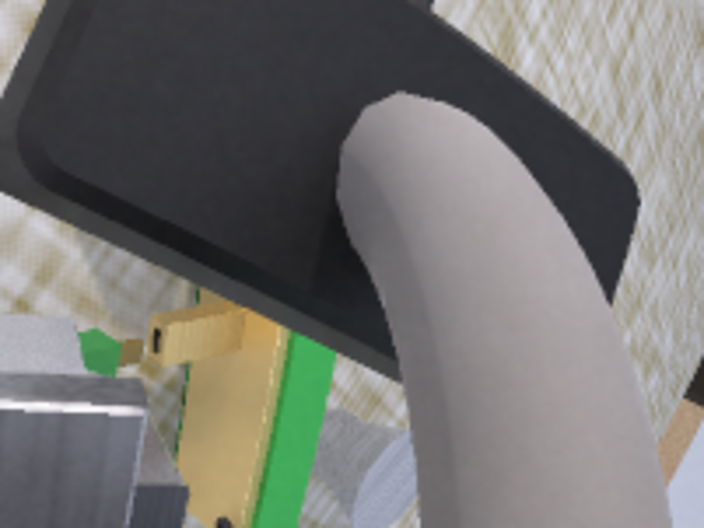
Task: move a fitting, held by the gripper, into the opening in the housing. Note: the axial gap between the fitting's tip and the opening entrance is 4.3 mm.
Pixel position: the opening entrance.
(156, 341)
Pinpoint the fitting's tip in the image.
(140, 350)
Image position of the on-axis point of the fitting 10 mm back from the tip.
(106, 357)
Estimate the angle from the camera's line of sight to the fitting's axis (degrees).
50
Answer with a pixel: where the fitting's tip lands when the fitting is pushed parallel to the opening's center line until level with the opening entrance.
(155, 347)
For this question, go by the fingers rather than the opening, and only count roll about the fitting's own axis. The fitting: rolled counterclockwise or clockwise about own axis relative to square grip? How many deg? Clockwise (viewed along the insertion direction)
Unclear from this view: somewhere between 22° clockwise and 34° counterclockwise. I'd look again from closer, or from another side.
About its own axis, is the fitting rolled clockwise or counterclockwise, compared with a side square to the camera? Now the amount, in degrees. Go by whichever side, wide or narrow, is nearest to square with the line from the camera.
Unclear from this view: probably between 40° clockwise and 17° counterclockwise. A closer look or another angle would help.
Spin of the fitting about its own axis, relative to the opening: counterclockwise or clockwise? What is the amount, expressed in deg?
Unclear from this view: probably between 15° clockwise and 42° counterclockwise. I'd look again from closer, or from another side.
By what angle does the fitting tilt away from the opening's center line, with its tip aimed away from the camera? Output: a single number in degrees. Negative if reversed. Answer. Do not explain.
7
